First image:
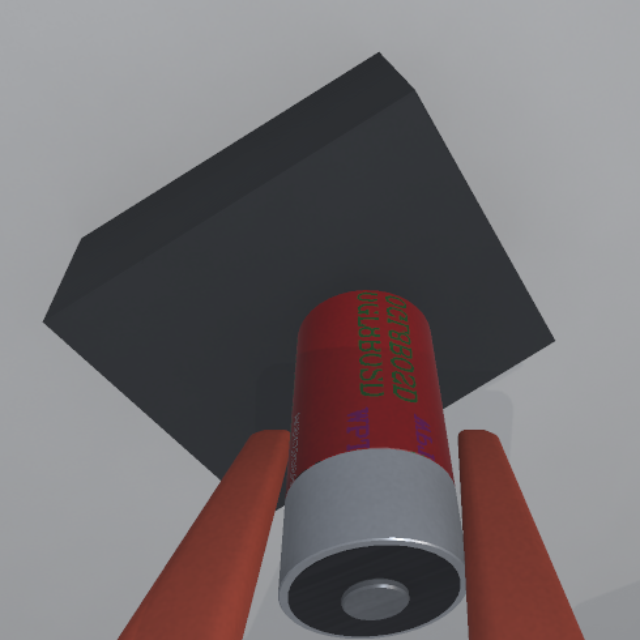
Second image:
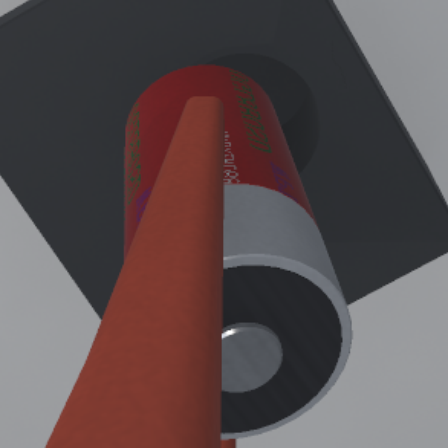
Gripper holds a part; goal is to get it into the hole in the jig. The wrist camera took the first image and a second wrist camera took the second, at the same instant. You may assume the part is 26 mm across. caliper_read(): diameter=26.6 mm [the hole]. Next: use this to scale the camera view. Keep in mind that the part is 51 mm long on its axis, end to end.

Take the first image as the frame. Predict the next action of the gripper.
Swing the part's tail end 9 degrees right and 7 degrees to the near side, pivoting on its tip. Move the part 1.7 mm left and 7.1 mm to the far side. Then guide it straight in.

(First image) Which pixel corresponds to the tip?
[364, 340]

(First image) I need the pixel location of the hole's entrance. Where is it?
[361, 359]

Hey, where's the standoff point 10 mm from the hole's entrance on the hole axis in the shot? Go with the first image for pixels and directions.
[369, 389]

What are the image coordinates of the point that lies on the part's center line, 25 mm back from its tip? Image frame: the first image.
[369, 444]

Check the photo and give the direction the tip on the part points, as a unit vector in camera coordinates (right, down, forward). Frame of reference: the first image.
[-0.11, -0.58, 0.81]

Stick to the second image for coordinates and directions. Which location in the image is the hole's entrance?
[245, 125]

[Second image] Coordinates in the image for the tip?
[202, 133]

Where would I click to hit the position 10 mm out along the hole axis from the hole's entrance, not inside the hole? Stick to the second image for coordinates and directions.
[244, 148]

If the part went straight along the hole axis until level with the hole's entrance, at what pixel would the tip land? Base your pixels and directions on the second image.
[203, 125]

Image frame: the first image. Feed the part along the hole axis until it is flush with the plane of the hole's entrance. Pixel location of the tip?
[361, 329]
